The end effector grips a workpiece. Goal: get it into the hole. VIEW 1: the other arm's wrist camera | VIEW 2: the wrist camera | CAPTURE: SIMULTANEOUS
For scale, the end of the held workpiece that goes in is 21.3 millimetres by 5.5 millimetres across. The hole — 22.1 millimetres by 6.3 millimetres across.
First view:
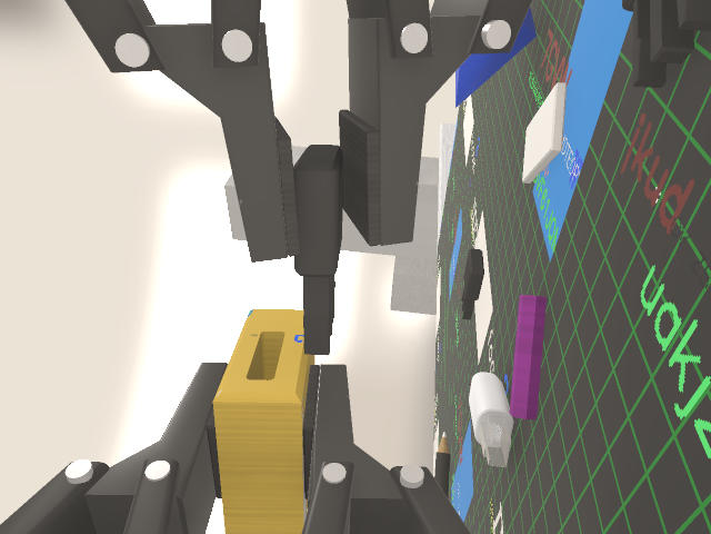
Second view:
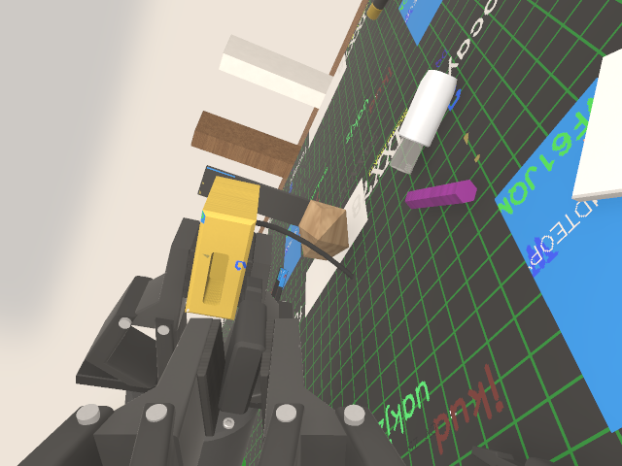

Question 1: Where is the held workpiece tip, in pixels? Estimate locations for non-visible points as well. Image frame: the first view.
(320, 333)

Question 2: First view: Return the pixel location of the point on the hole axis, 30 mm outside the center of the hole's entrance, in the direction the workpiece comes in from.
(261, 235)

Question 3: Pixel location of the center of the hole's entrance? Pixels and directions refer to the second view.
(215, 279)

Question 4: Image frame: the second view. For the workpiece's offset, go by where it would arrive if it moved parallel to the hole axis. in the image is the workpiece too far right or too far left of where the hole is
too far right

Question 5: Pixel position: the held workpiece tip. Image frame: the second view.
(248, 300)

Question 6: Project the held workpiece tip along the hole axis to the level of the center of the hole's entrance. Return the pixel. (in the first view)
(320, 358)

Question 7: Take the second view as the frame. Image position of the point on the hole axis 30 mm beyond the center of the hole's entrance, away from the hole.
(203, 328)

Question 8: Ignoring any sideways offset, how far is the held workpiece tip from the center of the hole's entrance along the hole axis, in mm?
6.9 mm

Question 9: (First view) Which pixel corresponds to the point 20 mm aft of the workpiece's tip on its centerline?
(320, 253)

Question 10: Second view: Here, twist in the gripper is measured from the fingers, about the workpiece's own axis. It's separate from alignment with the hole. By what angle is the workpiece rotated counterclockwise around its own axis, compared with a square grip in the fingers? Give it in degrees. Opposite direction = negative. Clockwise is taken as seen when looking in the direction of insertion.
-16

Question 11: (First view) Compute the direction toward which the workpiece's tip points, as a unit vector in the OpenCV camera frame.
[-0.02, 0.93, 0.37]

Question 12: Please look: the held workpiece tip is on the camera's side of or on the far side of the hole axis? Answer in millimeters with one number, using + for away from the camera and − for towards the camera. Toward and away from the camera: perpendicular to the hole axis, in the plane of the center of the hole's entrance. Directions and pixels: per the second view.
2.3

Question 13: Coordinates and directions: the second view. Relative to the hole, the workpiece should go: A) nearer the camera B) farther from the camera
A

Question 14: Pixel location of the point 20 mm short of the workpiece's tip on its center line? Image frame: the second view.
(245, 333)

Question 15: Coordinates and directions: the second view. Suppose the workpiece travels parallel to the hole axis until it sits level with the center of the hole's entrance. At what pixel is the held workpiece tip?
(249, 290)

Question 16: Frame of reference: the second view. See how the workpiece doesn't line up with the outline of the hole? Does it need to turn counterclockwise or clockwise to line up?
counterclockwise

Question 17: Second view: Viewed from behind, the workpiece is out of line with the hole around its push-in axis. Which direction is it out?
Clockwise

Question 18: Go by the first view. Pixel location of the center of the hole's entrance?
(267, 353)

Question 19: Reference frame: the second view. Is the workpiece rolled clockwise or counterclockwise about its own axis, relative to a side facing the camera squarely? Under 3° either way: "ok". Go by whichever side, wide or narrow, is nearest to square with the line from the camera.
Clockwise

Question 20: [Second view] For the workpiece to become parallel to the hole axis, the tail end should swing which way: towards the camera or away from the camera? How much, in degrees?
0°
